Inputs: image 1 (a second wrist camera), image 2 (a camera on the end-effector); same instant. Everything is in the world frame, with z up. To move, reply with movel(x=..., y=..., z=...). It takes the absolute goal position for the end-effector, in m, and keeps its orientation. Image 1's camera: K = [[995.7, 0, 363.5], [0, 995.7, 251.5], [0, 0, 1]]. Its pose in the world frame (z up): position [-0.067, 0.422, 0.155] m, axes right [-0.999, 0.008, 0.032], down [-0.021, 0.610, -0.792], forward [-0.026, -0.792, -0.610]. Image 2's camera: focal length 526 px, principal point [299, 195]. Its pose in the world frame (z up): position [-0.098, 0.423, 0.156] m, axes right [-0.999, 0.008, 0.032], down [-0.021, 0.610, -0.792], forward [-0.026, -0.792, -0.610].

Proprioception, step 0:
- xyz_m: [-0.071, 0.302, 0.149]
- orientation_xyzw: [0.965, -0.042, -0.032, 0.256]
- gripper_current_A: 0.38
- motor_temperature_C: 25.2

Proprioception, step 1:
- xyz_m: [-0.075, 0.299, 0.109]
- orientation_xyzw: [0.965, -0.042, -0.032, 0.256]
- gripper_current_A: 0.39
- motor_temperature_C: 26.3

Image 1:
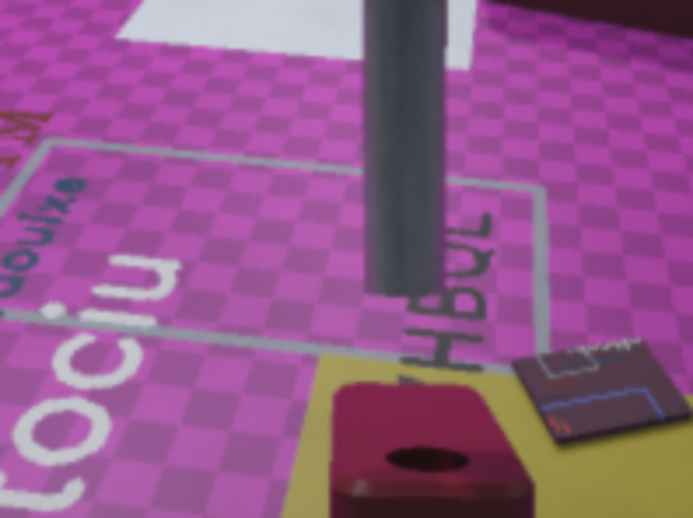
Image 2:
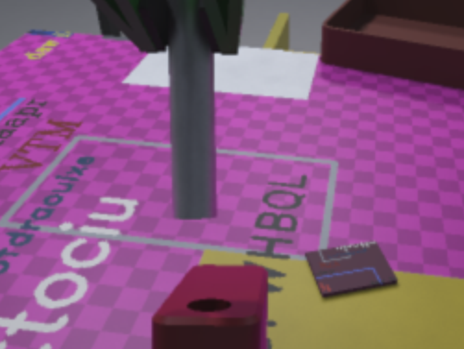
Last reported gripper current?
0.39 A

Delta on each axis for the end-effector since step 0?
[-0.004, -0.003, -0.040]

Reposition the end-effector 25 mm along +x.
movel(x=-0.050, y=0.299, z=0.109)
